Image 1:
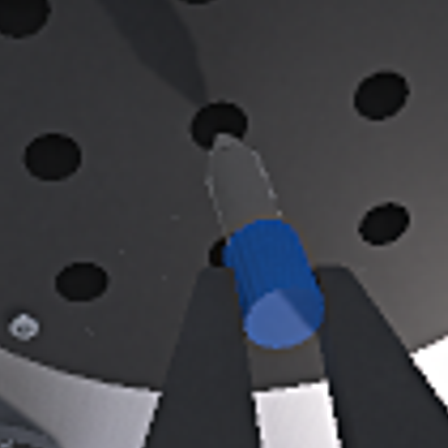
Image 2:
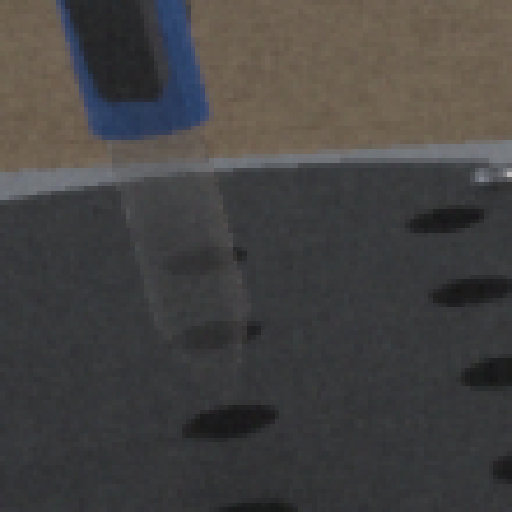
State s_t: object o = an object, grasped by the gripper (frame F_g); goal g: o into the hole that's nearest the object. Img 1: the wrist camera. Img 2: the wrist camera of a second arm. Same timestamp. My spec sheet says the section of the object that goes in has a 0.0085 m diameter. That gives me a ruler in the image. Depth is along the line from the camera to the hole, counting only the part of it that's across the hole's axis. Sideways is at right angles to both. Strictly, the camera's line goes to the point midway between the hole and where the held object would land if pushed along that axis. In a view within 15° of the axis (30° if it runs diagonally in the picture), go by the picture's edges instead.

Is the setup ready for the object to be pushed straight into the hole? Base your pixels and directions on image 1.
Yes. It's lined up and straight, so guide it straight in.
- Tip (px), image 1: (222, 138)
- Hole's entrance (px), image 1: (219, 126)
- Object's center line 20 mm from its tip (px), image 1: (251, 219)
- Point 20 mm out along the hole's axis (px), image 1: (242, 206)
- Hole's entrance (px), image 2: (229, 421)
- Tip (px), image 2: (221, 391)
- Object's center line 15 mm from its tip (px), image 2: (183, 243)
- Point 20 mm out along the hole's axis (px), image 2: (177, 226)
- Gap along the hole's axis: 3.2 mm
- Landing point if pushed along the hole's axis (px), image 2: (230, 421)
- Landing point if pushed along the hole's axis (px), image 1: (219, 126)
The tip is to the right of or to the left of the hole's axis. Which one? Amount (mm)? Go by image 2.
0.0 mm
